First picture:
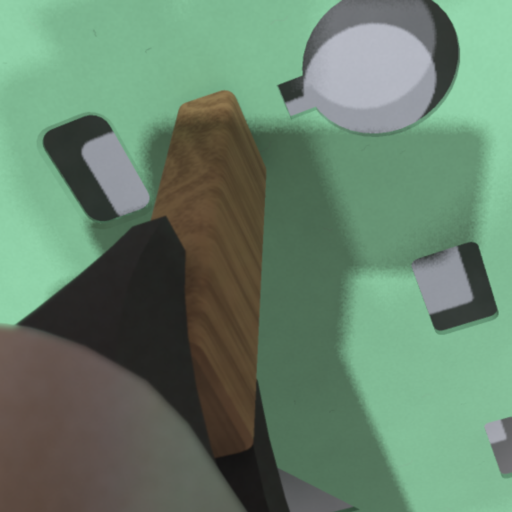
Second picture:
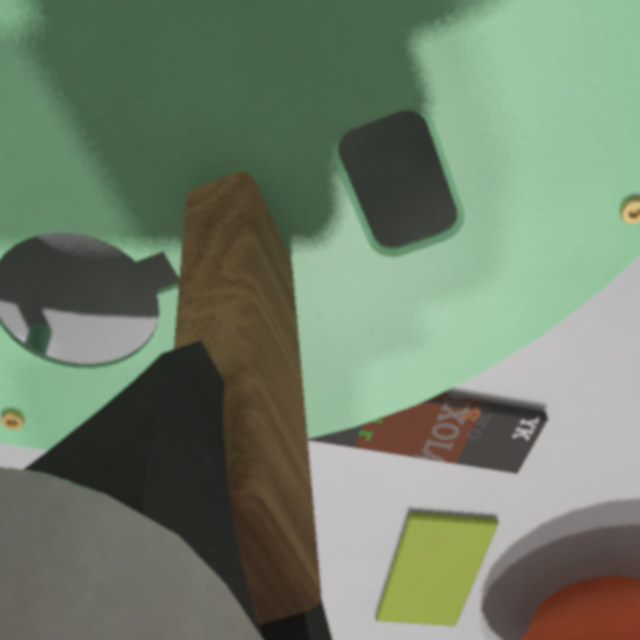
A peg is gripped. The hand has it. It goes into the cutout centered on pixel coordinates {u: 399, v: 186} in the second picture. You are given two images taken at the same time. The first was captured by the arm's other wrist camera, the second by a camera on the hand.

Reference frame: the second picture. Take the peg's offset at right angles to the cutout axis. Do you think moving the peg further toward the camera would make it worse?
No

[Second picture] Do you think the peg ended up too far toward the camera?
No

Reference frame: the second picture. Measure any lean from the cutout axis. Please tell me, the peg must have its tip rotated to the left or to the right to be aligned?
To the right.

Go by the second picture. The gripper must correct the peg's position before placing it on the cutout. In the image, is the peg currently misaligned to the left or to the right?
To the left

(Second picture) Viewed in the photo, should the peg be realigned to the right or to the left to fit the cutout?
Right

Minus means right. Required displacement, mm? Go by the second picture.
-26.3 mm
